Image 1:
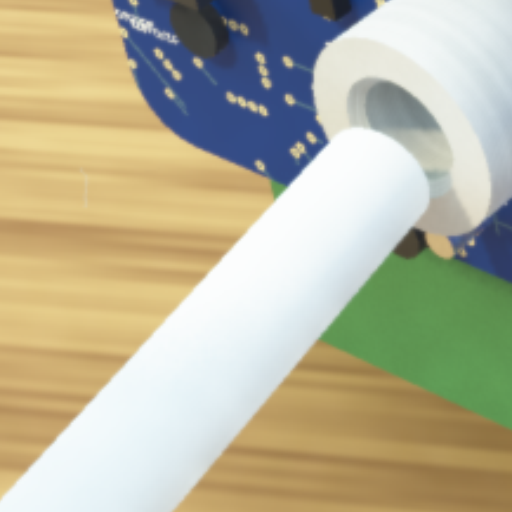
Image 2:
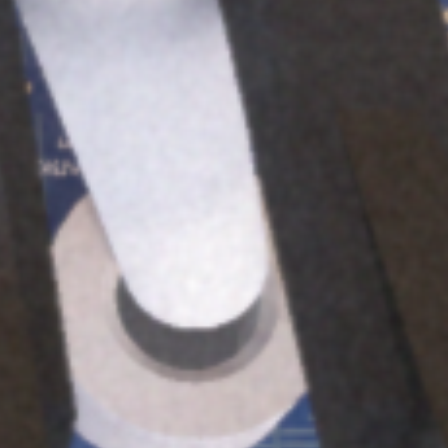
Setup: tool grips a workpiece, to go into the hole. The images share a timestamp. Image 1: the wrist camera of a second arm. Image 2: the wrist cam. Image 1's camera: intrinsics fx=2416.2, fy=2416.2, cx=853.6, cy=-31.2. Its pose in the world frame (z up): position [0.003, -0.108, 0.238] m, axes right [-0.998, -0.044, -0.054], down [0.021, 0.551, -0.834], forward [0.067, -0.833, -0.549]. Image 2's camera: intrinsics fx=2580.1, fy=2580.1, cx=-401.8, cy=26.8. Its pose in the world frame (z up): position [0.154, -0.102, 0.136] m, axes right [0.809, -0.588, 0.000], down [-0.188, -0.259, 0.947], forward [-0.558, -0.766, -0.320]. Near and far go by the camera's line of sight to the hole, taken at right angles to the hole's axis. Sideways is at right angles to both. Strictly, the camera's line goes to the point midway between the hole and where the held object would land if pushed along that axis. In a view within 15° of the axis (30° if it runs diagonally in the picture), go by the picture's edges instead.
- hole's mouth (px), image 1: (400, 138)
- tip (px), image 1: (379, 175)
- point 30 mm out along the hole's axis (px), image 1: (189, 303)
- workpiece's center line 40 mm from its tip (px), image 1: (149, 436)
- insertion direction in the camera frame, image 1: [0.55, -0.48, 0.68]
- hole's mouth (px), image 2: (190, 295)
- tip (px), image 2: (194, 258)
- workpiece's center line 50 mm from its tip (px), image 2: (144, 78)
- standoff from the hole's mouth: 3.8 mm
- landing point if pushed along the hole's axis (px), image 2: (188, 268)
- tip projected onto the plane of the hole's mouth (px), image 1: (403, 156)
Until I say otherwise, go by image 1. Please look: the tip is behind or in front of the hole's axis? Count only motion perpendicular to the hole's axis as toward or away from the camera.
behind
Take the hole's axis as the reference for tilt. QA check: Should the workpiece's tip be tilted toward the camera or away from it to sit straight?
The tip should be tilted 7° toward the camera.
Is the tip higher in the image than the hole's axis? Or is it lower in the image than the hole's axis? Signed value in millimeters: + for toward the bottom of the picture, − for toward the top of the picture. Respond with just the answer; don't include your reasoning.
+1.7
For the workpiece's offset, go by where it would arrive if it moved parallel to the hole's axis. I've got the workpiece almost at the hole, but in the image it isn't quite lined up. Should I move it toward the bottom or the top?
top
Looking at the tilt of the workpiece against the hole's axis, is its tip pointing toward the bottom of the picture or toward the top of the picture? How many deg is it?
up, 8°
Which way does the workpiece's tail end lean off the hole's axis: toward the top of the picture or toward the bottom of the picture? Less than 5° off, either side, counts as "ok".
down
